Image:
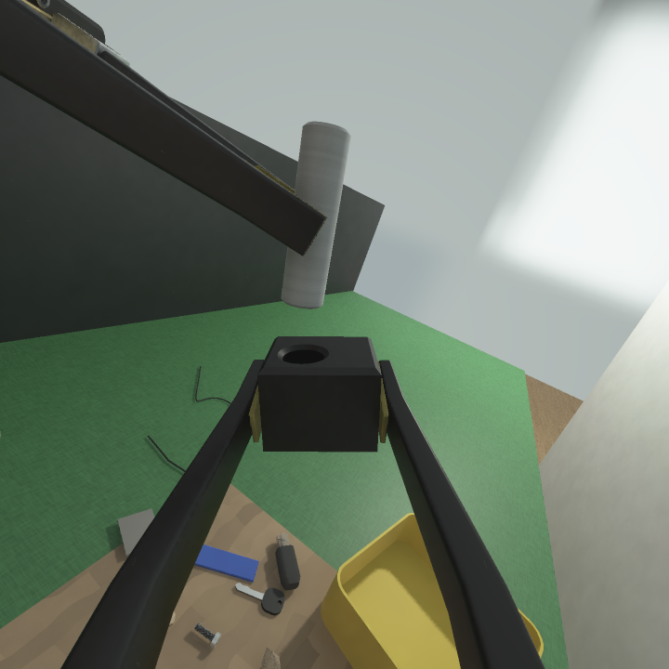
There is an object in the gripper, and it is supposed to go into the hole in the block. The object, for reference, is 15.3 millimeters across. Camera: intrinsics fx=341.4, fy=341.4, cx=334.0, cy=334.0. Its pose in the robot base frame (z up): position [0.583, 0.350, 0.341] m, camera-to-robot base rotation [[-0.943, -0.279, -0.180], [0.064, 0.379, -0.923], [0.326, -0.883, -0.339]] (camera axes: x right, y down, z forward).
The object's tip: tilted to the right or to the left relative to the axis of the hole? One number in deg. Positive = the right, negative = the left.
-10
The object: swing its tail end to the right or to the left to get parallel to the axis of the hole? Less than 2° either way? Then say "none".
left
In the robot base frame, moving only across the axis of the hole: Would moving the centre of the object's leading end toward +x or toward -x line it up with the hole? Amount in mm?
-x, 0.1 mm
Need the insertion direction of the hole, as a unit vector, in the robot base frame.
[-0.32, 0.05, -0.95]
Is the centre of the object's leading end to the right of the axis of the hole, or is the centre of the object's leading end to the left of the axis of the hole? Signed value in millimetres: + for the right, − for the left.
-0.1
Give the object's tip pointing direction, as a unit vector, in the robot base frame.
[-0.16, 0.05, -0.99]
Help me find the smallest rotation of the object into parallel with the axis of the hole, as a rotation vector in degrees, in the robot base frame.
[0, 10, 0]
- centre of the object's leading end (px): [301, 303]
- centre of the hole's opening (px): [303, 353]
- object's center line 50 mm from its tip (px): [324, 152]
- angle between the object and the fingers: 67°
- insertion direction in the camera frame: [0.00, 0.94, 0.33]
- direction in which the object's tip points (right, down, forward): [-0.17, 0.93, 0.32]
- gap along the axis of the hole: 19.4 mm
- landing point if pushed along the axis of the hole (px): [303, 353]
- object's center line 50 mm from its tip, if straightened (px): [297, 149]
